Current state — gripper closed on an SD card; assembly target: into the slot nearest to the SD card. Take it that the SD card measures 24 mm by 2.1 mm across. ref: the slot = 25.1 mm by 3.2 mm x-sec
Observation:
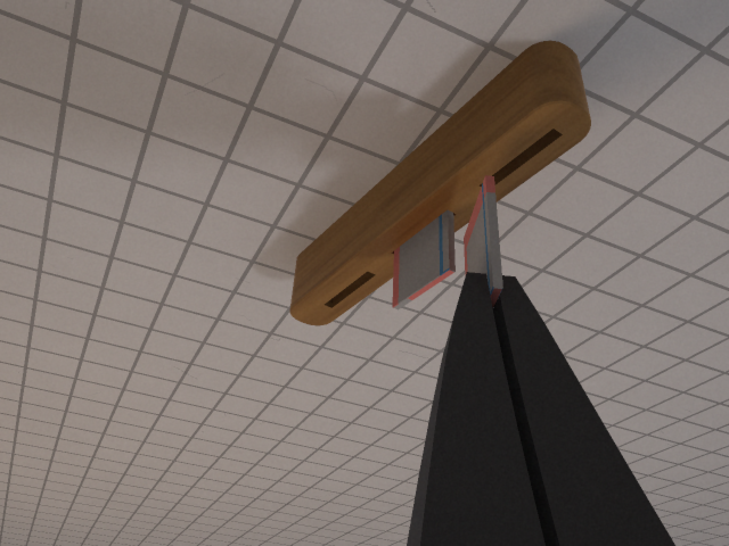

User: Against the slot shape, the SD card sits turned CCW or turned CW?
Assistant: CCW

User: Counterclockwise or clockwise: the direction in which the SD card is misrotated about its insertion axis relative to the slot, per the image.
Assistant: counterclockwise

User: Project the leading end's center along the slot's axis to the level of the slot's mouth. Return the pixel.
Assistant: (476, 182)

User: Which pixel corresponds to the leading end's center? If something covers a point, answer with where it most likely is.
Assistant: (478, 208)

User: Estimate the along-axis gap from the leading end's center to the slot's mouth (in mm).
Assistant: 8.7 mm

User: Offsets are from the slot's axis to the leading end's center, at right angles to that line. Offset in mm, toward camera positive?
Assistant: -5.9 mm

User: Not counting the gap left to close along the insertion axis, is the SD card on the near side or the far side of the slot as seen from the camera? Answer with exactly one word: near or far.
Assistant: far

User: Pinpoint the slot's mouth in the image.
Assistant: (518, 161)

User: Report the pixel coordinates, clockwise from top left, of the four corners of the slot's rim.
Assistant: (478, 185), (553, 128), (562, 134), (487, 190)

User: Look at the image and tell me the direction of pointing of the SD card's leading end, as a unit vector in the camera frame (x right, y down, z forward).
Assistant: [0.05, -0.82, 0.57]

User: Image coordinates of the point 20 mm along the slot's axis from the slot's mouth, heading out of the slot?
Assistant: (525, 224)

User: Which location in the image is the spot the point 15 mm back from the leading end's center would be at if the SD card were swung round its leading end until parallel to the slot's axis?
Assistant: (480, 256)

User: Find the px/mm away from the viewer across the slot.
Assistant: 2.8
